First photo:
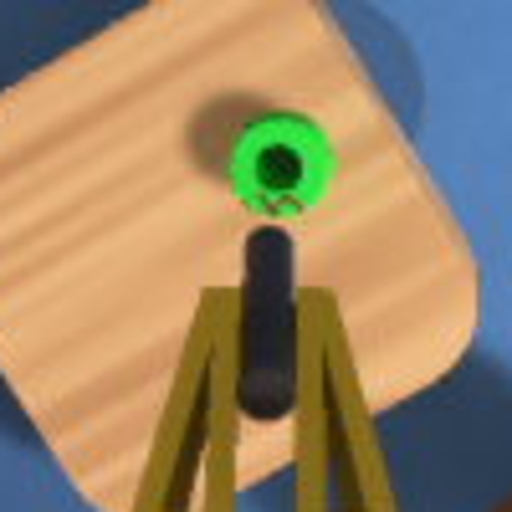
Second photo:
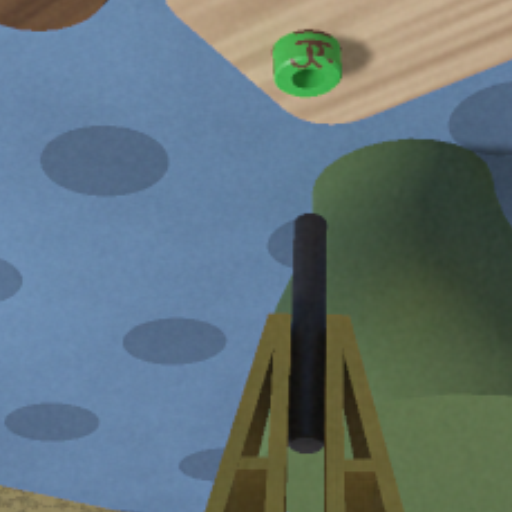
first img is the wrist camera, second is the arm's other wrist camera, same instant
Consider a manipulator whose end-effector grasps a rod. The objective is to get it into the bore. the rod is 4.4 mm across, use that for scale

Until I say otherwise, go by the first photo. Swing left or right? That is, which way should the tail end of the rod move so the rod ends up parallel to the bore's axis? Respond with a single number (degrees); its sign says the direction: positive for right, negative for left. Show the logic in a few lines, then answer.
Tip at (269, 248)
30 mm back along its center line: (266, 377)
If it were straight, that would be at (236, 332)
The difference has a component of 30.1 px right
At about 13.56 px/mm, that's 30.1 / 13.56 = 2.2 mm
Its tail end leans asin(2.2 / 30) = 4° that way, so its tip points left
=> -4
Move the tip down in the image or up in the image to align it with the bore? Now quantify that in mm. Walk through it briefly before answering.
Tip at (269, 248), bore at (278, 168)
Gap along the axis ≈ 25.1 mm
Pushed straight in, it lands at (290, 194)
Its miss has a component of 25.2 px down in the image
Scale that way ≈ 10.32 px/mm
Offset = 25.2 / 10.32 = 2.4 mm
=> Up, 2.4 mm
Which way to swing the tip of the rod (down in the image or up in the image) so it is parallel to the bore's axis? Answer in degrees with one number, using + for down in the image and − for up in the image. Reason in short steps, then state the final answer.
Tip at (269, 248)
30 mm back along its center line: (266, 377)
If it were straight, that would be at (236, 332)
The difference has a component of 45.6 px down in the image
At about 13.2 px/mm, that's 45.6 / 13.2 = 3.5 mm
Its tail end leans asin(3.5 / 30) = 7° that way, so its tip points up in the image
=> 7
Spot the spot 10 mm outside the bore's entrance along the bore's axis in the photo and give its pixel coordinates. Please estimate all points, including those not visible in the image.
(269, 187)
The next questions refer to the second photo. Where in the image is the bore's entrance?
(308, 78)
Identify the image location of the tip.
(310, 222)
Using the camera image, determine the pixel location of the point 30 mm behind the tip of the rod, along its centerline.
(306, 419)
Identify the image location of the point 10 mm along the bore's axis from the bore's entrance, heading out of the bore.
(312, 137)
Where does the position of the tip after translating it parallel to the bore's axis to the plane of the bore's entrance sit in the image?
(299, 68)
